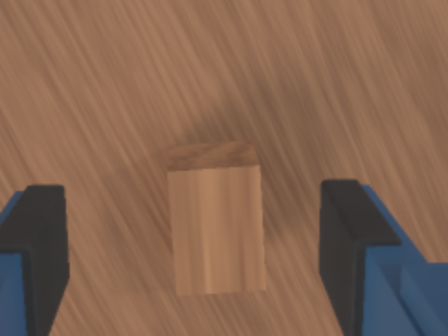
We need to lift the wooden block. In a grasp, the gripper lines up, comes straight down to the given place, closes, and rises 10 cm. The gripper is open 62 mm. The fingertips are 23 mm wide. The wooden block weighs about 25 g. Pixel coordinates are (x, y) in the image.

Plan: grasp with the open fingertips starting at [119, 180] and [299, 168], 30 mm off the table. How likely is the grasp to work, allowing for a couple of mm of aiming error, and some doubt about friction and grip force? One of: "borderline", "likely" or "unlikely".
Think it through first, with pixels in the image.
Way in: clear.
Between the pads: nothing. They close 4 mm short of it.
Answer: unlikely
